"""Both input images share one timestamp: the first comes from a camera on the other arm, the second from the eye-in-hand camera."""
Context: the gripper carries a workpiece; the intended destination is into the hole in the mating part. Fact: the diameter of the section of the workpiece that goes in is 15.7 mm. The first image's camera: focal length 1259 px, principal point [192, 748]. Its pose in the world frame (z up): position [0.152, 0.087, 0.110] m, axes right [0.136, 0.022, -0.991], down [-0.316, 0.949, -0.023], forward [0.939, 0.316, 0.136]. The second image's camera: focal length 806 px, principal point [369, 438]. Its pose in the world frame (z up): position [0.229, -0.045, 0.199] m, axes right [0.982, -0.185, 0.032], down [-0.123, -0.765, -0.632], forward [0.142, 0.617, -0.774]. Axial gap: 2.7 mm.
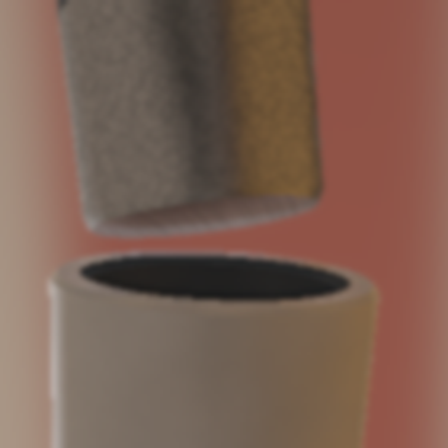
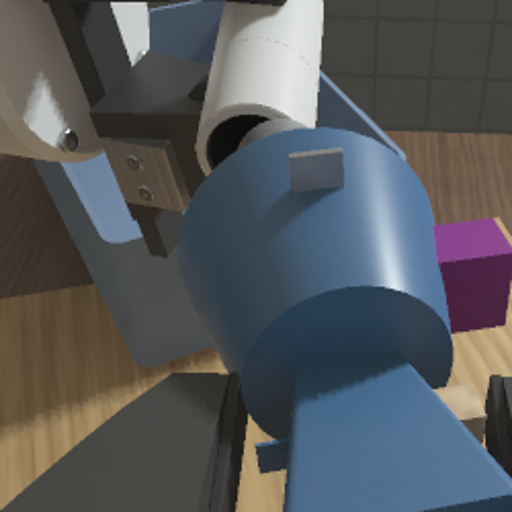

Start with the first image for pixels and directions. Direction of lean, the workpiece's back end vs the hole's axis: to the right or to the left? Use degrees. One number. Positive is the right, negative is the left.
-9
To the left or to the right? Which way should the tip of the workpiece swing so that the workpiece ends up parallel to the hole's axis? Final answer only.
Left
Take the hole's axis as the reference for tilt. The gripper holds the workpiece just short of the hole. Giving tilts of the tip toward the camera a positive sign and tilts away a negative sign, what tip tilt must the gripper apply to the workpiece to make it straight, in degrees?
-14°
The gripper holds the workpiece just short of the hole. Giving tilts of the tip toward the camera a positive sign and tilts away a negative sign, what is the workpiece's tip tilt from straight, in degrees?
+14°
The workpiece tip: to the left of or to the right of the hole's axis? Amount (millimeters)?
Left, 1 mm
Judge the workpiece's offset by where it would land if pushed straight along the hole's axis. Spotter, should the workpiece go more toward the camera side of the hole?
Yes
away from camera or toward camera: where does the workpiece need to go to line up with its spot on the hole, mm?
toward camera, 5 mm
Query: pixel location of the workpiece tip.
[204, 218]
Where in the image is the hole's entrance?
[215, 275]
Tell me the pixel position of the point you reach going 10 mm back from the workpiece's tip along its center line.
[187, 47]
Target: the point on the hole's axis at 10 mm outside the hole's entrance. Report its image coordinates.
[223, 96]
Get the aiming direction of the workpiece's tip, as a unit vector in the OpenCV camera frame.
[0.11, 0.96, 0.27]
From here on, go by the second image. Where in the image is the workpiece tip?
[280, 161]
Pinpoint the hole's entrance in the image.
[254, 157]
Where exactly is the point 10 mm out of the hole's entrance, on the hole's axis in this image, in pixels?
[249, 194]
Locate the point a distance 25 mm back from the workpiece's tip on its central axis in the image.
[304, 237]
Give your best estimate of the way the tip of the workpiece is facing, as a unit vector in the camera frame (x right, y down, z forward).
[-0.22, -0.70, 0.68]
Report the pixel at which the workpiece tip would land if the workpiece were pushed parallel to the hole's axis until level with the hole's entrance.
[281, 151]
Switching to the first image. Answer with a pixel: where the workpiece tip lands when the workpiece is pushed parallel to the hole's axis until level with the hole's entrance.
[202, 262]
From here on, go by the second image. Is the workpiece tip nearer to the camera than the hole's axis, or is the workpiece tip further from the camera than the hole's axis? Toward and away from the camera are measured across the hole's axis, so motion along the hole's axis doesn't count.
Nearer
